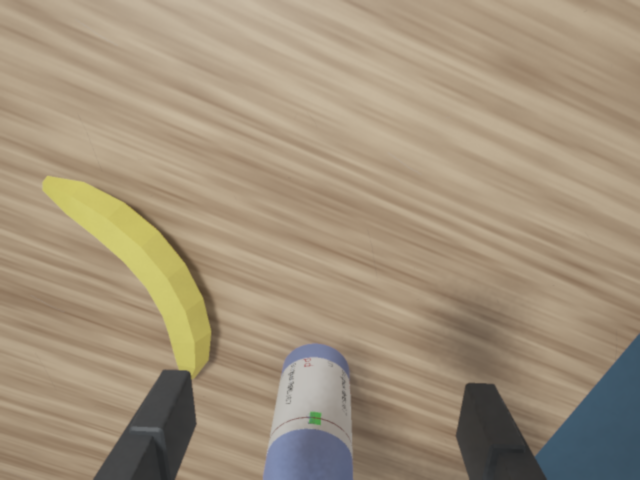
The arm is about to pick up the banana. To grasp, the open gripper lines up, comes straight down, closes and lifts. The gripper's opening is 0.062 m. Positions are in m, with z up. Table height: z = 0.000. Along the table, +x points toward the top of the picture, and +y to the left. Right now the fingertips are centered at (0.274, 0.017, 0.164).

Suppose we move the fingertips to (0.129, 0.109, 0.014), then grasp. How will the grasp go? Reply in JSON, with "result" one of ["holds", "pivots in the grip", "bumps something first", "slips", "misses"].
{"result": "misses"}

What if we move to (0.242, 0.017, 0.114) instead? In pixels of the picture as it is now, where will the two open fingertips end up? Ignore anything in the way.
(245, 369) and (413, 377)

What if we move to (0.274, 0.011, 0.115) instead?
(254, 294) and (437, 301)

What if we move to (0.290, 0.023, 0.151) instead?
(180, 311) and (429, 321)

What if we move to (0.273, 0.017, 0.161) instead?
(198, 395) and (456, 407)

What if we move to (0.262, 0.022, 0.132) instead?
(213, 356) and (410, 364)

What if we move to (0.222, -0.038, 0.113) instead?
(390, 413) and (552, 421)
